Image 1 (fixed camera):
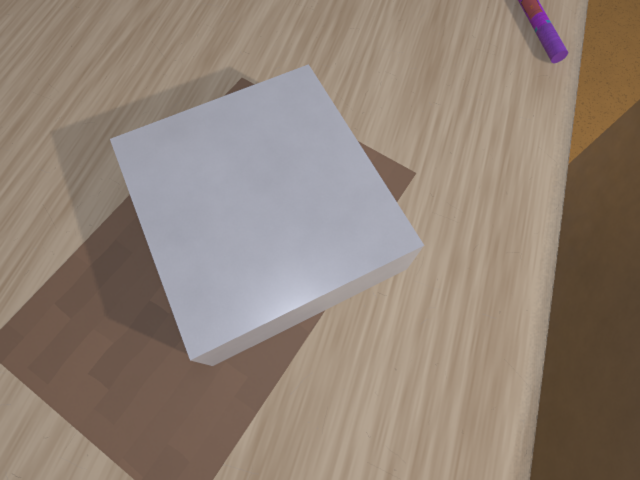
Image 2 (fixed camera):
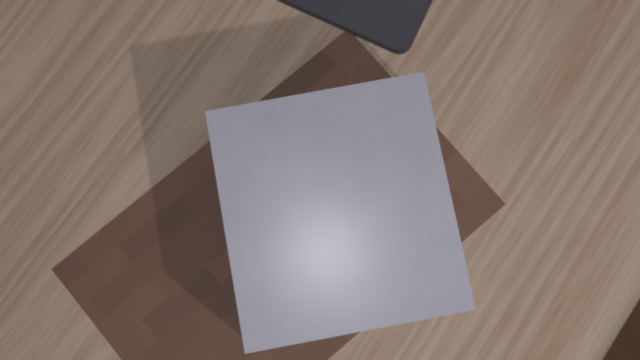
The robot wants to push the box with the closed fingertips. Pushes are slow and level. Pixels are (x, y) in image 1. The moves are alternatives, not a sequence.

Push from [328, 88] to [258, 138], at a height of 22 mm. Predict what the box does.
It slides, and turns counterclockwise by about 25° (seen from above).

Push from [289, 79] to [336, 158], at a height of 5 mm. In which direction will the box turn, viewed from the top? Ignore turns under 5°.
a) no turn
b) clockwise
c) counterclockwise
b

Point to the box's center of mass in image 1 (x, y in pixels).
[263, 206]

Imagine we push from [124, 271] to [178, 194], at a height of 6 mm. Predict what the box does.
It slides, and turns clockwise by about 20° (seen from above).

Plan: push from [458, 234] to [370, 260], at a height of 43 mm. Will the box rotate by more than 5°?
Yes.

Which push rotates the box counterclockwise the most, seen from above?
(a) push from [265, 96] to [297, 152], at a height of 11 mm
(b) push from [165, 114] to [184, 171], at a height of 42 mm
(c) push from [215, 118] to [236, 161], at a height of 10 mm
(b)

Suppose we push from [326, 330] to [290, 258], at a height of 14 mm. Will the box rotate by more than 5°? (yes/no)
no

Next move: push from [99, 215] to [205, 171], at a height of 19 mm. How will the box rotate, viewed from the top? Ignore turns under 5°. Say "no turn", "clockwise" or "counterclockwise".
clockwise
